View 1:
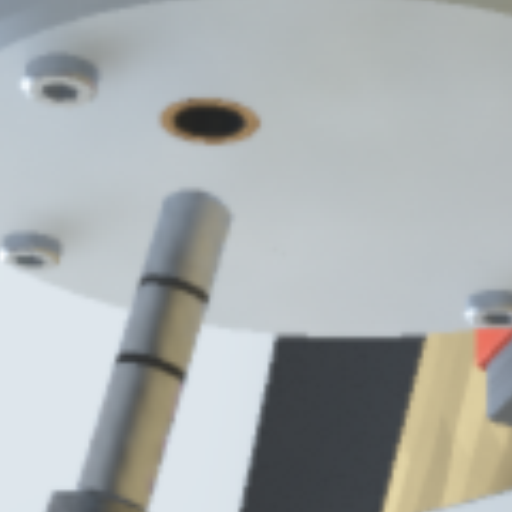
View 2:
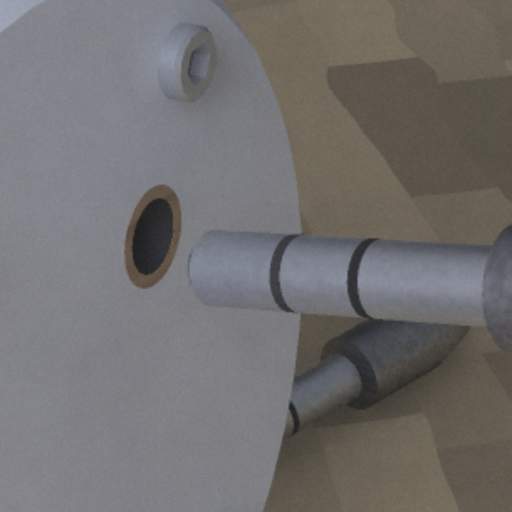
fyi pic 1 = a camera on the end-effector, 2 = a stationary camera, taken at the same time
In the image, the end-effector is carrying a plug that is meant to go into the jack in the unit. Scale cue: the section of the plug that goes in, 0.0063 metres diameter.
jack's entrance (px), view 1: [209, 121]
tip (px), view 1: [200, 200]
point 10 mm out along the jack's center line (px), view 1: [201, 222]
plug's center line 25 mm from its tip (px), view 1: [124, 457]
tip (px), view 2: [203, 267]
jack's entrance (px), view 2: [152, 236]
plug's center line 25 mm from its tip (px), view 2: [460, 284]
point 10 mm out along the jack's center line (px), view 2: [254, 260]
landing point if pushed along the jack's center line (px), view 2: [136, 251]
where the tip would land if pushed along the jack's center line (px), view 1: [205, 134]
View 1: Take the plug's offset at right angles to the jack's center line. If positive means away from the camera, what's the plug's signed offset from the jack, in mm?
+2.7 mm
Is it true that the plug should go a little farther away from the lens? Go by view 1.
No
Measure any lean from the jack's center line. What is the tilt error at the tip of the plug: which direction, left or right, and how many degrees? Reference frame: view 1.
Right, 11°
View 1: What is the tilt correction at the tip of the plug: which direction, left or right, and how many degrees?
Left, 11°
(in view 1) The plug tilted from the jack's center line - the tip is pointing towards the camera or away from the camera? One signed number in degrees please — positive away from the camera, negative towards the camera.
-1
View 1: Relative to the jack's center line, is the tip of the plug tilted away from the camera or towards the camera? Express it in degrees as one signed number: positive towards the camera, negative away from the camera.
1
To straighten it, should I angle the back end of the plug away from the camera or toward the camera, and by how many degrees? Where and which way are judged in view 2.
Away from the camera, 8 degrees
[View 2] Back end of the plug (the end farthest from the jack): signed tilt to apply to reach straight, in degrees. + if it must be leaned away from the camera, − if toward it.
8°
